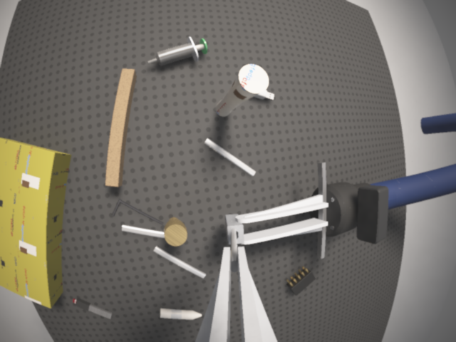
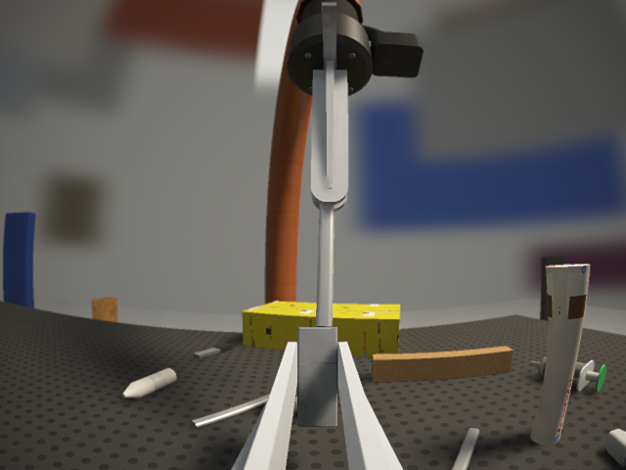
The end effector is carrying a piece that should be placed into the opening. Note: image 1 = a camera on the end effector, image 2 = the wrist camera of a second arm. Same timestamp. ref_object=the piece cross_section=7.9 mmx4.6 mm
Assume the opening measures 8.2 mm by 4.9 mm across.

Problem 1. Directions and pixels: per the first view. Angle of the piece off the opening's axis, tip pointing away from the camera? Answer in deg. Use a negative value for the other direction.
3
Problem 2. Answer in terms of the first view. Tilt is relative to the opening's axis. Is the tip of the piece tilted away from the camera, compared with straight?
Yes
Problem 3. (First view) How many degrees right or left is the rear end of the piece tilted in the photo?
4° left.
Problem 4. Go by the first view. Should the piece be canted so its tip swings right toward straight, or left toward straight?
Left
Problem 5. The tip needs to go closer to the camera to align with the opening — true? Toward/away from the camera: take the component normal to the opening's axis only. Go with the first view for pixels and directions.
no
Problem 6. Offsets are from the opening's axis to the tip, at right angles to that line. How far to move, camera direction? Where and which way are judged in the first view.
3.3 mm away from the camera.
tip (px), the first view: [233, 232]
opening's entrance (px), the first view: [235, 235]
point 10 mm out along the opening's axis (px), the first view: [236, 238]
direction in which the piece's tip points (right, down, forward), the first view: [0.02, 0.00, 1.00]
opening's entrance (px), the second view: [317, 327]
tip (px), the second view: [323, 326]
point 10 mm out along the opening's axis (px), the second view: [317, 306]
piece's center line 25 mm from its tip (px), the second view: [325, 276]
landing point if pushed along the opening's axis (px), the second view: [323, 327]
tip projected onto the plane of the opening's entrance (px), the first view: [233, 232]
